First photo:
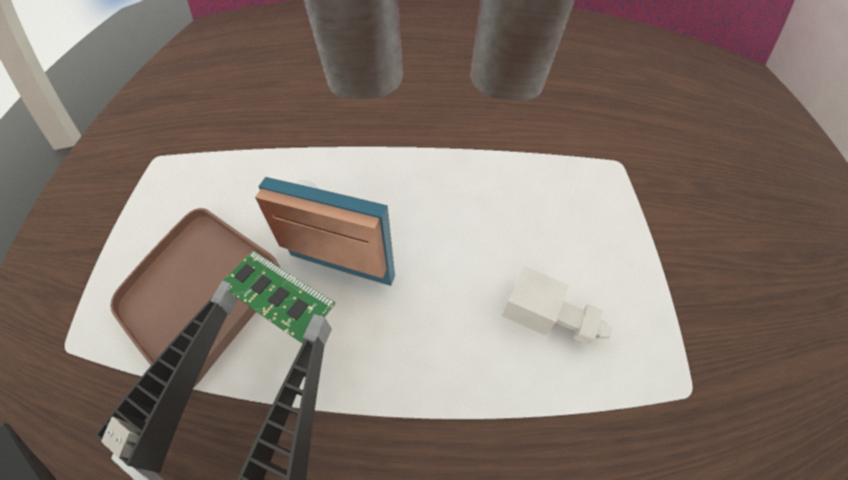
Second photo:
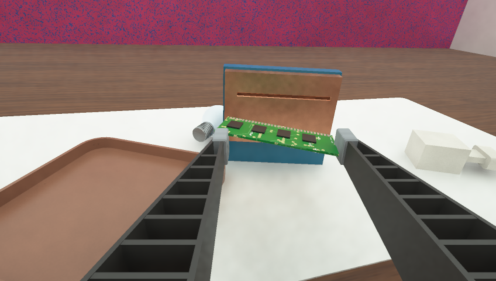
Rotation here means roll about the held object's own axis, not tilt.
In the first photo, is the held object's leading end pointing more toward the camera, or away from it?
away

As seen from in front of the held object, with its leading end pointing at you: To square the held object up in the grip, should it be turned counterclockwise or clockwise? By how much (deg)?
8° clockwise

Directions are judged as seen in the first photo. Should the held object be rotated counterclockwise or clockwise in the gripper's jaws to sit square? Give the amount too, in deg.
8° counterclockwise
